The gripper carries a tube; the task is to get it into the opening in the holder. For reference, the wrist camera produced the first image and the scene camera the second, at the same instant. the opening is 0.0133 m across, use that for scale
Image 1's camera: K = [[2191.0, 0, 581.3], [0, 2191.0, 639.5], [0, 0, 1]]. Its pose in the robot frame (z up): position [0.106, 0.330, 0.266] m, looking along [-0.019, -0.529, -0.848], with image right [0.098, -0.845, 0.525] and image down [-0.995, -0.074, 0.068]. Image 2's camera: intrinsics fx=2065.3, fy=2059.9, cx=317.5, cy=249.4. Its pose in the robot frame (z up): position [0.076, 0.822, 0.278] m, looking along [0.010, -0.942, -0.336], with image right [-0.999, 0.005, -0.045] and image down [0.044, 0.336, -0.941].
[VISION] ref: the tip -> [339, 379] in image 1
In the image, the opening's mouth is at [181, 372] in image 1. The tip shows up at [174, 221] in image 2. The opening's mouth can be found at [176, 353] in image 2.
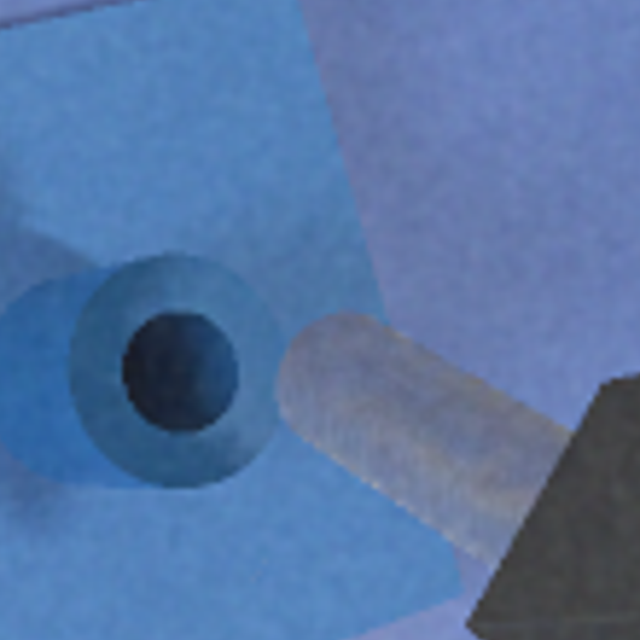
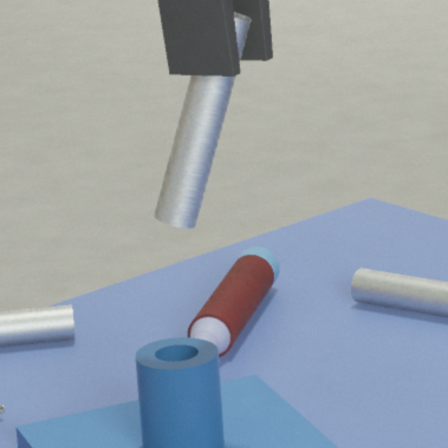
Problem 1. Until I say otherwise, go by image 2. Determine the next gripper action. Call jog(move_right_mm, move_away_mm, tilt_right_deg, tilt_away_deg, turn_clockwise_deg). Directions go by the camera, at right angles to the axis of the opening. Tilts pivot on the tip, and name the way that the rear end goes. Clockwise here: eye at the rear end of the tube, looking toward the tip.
jog(-2.3, 1.4, -18, -4, 0)
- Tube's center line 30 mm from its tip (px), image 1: [511, 486]
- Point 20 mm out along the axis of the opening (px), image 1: [255, 364]
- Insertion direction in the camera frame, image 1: [-0.52, -0.07, 0.85]
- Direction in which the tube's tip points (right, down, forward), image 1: [-0.55, -0.38, 0.75]
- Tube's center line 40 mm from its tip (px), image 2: [209, 92]
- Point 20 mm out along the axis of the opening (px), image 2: [172, 291]
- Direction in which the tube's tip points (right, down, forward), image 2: [-0.27, 0.94, 0.23]
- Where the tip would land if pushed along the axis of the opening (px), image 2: [184, 354]
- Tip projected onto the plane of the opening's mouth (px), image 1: [168, 392]
